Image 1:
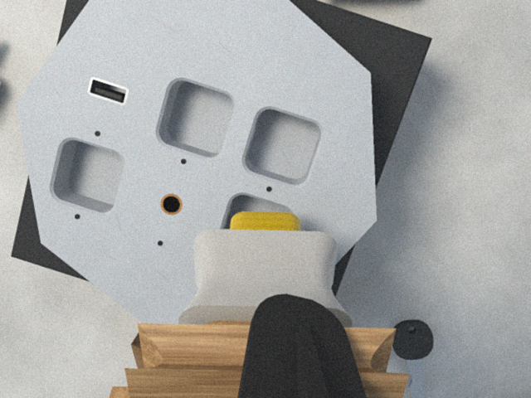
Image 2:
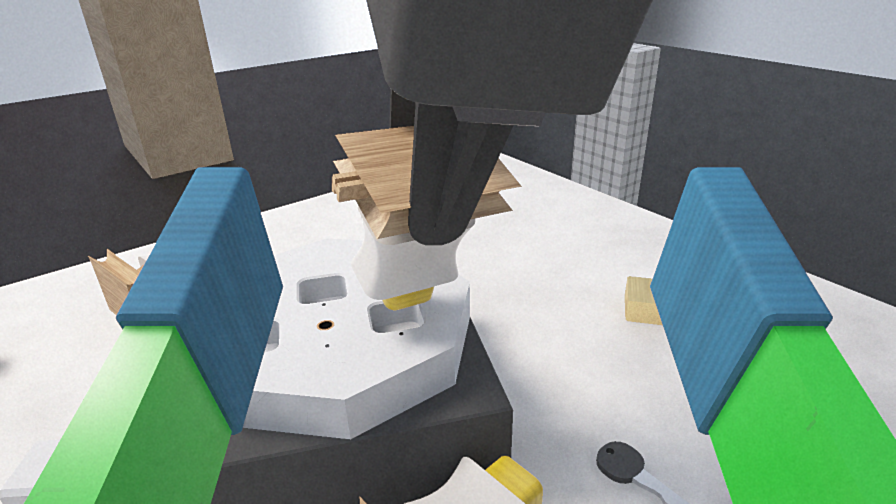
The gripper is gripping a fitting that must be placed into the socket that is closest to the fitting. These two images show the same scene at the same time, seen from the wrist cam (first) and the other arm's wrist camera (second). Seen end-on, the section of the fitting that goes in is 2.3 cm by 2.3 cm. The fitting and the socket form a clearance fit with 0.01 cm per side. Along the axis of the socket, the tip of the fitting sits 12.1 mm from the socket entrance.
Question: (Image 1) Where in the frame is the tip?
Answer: [264, 238]
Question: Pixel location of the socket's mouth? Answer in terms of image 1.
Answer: [255, 231]
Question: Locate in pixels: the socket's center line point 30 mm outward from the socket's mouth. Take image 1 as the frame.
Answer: [248, 258]
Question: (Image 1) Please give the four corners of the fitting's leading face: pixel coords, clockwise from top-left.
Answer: [232, 210], [299, 212], [295, 264], [232, 262]
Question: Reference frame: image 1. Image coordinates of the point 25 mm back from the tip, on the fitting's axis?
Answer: [264, 288]
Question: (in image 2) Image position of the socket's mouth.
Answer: [395, 314]
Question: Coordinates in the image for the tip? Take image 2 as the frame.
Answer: [401, 288]
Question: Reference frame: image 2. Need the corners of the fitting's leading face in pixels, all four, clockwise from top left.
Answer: [369, 276], [412, 266], [433, 300], [388, 312]
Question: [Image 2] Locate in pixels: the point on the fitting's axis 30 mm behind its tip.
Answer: [411, 242]
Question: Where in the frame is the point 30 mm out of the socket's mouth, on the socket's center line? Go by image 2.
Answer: [391, 257]
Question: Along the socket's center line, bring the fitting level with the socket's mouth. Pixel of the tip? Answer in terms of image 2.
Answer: [403, 310]
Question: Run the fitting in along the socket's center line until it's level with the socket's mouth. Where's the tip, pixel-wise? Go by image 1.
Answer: [266, 228]
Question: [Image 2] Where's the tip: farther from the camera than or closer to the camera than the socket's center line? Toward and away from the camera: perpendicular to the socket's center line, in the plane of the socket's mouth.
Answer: Farther
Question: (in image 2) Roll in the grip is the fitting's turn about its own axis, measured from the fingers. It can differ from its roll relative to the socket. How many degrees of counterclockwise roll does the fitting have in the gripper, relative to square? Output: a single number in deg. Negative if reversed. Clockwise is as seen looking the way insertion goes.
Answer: 16
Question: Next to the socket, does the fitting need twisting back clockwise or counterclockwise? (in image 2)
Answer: clockwise
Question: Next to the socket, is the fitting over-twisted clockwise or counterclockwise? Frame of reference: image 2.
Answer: counterclockwise
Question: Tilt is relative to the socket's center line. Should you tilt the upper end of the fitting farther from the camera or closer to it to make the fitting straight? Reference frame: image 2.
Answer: farther
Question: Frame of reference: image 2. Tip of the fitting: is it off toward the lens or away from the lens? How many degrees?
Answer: Away from the lens, 18°
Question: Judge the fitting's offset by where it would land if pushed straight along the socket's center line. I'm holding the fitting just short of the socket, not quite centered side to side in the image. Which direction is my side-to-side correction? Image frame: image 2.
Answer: Leftward.
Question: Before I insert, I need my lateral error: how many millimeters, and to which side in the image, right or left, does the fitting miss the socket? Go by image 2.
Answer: 3.4 mm, right
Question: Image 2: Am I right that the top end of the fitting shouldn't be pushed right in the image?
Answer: Yes
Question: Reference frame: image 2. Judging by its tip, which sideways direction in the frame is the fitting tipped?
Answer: Left
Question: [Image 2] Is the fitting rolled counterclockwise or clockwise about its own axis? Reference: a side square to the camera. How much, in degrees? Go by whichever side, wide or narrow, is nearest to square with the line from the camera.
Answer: Counterclockwise, 33 deg
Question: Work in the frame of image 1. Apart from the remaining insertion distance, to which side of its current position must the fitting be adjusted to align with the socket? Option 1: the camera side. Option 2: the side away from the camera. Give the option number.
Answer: 2
